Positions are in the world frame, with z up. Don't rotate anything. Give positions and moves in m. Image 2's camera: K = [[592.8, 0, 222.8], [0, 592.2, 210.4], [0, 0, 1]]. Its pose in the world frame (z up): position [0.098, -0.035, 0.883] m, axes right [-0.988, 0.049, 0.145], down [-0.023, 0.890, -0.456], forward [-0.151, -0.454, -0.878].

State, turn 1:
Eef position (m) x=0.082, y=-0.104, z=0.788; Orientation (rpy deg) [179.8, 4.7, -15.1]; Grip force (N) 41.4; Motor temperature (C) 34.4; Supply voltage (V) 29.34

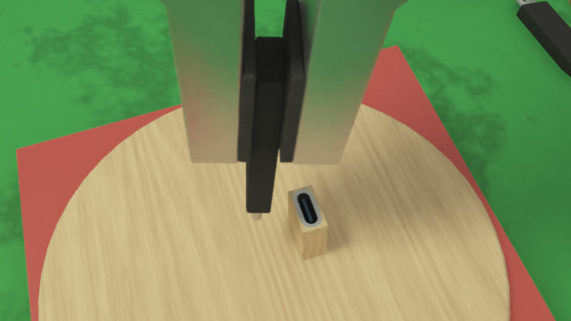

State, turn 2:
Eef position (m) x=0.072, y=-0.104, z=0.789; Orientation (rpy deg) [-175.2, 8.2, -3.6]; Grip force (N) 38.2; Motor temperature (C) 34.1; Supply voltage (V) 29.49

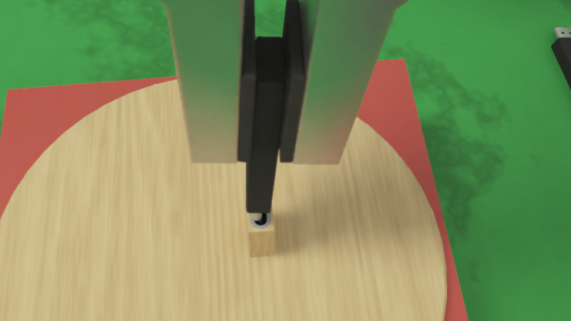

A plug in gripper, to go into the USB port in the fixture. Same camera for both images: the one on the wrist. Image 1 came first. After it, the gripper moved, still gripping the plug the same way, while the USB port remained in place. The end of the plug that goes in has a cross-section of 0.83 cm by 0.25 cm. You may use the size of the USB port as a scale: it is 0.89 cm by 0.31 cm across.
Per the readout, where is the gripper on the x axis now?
0.072
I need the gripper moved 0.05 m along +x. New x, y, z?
x=0.122, y=-0.104, z=0.789
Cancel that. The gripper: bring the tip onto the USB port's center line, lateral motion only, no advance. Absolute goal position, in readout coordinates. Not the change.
x=0.071, y=-0.104, z=0.789
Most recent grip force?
38.2 N
